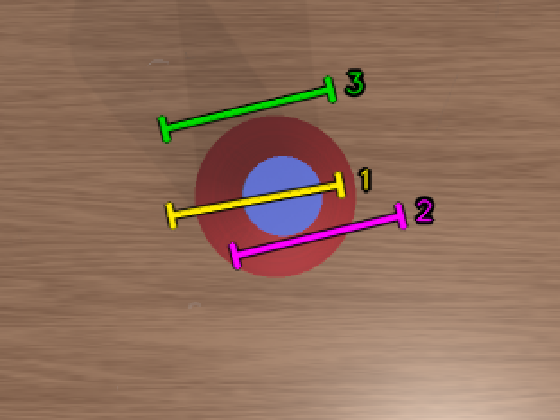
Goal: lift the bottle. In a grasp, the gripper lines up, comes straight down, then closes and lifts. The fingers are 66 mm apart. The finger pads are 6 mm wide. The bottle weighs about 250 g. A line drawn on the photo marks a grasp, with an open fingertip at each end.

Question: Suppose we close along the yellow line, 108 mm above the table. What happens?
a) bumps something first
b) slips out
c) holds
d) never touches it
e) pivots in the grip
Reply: c
